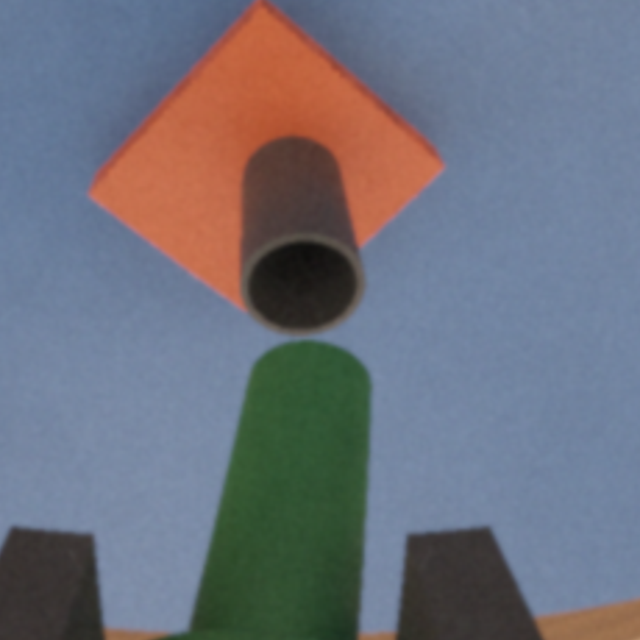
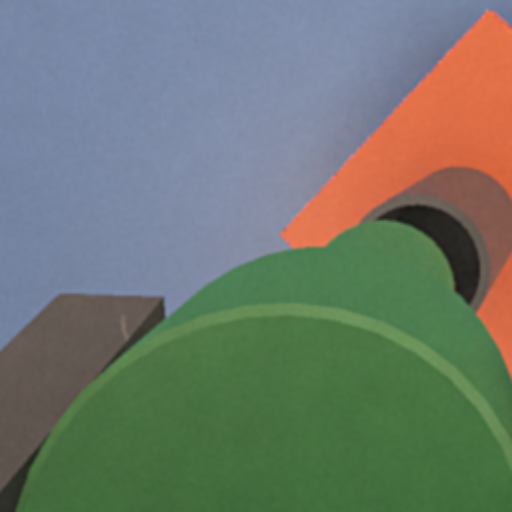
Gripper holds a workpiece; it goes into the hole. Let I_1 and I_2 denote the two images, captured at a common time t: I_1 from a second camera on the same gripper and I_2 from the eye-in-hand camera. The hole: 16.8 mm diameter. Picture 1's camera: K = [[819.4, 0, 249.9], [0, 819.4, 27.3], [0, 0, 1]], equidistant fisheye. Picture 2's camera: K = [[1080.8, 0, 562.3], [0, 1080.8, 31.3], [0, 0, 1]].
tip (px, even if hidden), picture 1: (311, 379)
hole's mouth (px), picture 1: (302, 287)
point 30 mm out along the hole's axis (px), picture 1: (315, 421)
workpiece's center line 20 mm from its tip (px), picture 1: (296, 489)
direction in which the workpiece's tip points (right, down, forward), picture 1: [0.14, -0.29, 0.95]
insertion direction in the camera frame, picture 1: [0.00, -0.28, 0.96]
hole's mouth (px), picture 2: (416, 268)
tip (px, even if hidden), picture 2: (381, 292)
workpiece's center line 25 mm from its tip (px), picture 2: (358, 352)
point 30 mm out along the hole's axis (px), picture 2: (360, 326)
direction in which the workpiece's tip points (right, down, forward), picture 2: [-0.09, 0.03, 1.00]
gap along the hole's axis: 20 mm
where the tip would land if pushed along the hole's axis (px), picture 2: (416, 258)
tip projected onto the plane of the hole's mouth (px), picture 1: (302, 294)
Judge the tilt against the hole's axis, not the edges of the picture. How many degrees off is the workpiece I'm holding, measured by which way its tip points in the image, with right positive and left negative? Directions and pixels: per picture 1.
8°
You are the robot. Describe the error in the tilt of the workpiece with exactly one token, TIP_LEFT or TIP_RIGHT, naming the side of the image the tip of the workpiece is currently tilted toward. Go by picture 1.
TIP_RIGHT
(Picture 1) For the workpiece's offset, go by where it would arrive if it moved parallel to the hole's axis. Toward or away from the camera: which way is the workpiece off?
Away from the camera
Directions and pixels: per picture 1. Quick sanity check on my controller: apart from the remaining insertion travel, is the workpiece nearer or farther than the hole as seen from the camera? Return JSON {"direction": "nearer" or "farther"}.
{"direction": "farther"}
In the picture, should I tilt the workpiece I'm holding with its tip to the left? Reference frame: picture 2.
No
